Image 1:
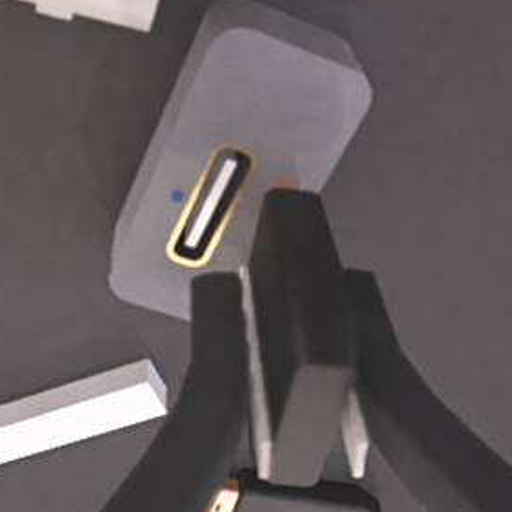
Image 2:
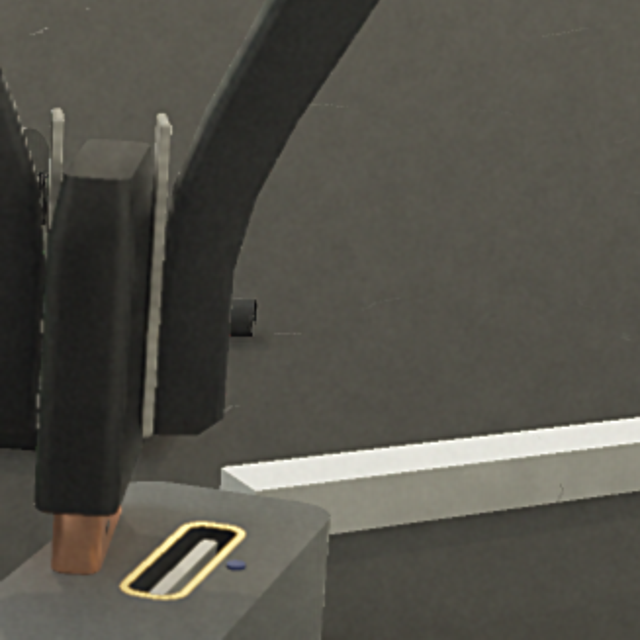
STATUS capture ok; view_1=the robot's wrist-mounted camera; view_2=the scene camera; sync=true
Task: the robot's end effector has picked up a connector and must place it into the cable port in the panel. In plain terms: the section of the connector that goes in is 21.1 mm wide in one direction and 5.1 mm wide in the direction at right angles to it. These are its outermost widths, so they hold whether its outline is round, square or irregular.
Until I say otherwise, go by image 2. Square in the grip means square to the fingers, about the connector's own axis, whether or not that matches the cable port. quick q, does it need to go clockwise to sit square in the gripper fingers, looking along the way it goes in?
no
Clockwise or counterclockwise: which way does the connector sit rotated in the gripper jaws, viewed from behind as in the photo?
Clockwise
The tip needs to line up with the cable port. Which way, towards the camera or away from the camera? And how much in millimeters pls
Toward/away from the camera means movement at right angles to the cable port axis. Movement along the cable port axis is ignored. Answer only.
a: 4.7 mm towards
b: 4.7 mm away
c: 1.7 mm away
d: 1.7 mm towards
a
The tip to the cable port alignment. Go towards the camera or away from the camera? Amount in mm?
4.7 mm towards
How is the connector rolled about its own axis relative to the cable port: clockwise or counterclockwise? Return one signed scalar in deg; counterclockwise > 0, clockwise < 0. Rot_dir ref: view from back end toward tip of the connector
14
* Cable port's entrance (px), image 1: (210, 207)
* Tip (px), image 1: (271, 235)
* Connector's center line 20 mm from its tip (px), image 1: (286, 312)
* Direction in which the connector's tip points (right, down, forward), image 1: [0.02, -0.56, 0.83]
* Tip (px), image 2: (87, 539)
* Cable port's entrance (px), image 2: (184, 559)
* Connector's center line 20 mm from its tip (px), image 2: (97, 359)
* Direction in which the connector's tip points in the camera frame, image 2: [-0.10, 0.98, 0.19]
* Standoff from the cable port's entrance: 0.2 mm
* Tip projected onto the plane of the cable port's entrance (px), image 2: (87, 541)
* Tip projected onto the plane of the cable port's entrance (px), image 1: (271, 234)
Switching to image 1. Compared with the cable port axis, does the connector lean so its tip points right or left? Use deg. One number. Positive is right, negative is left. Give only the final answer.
0
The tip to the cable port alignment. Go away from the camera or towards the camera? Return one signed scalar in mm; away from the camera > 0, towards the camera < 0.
-6.6
